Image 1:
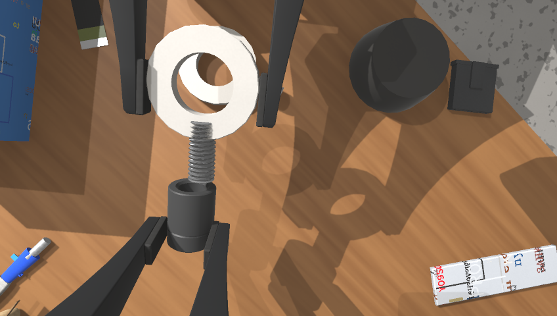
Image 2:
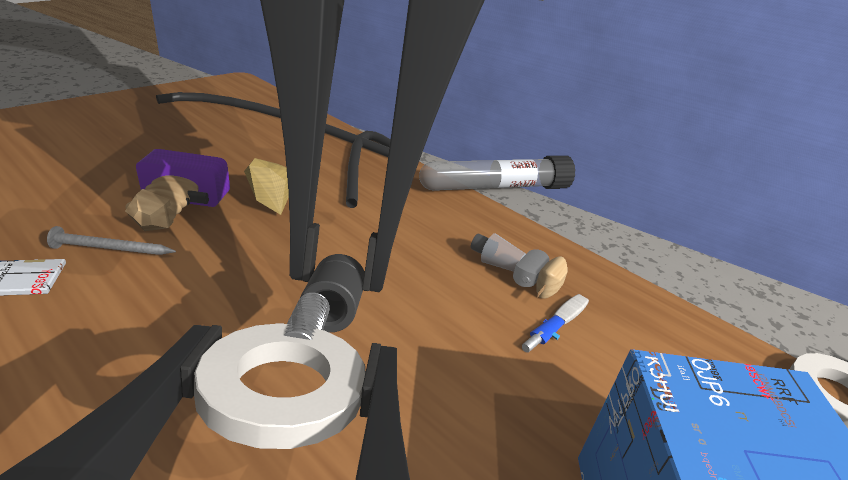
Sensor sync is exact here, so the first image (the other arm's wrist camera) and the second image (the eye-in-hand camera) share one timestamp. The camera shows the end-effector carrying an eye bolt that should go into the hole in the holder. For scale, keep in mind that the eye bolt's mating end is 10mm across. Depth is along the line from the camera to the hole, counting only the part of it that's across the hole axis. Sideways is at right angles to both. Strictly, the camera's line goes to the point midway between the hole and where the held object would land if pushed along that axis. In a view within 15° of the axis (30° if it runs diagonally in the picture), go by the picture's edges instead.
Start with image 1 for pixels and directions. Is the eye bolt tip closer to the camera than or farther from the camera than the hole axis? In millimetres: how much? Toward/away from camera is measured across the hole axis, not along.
closer, 2.6 mm
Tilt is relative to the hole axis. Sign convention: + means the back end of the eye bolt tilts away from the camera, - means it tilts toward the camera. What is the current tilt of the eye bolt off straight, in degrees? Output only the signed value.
+2
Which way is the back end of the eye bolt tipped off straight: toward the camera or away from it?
The back end is tipped away from the camera.
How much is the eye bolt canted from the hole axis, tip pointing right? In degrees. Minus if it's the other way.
1
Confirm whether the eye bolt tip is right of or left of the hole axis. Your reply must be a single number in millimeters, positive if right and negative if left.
3.1
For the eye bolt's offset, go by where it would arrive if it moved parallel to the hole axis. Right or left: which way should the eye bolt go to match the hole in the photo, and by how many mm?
Left, 3.1 mm
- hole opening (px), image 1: (192,185)
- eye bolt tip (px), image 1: (201,179)
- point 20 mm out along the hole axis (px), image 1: (194,135)
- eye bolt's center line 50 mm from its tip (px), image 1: (205,39)
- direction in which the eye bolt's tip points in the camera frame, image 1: [-0.09, 0.97, 0.25]
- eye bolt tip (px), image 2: (313,306)
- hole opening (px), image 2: (327,307)
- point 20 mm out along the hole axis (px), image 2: (312,341)
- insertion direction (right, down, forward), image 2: [0.01, -0.33, 0.94]
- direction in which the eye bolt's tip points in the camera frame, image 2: [-0.01, -0.36, 0.93]
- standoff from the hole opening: 3.7 mm
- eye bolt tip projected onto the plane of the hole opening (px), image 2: (316,300)
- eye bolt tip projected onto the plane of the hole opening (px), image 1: (200,188)
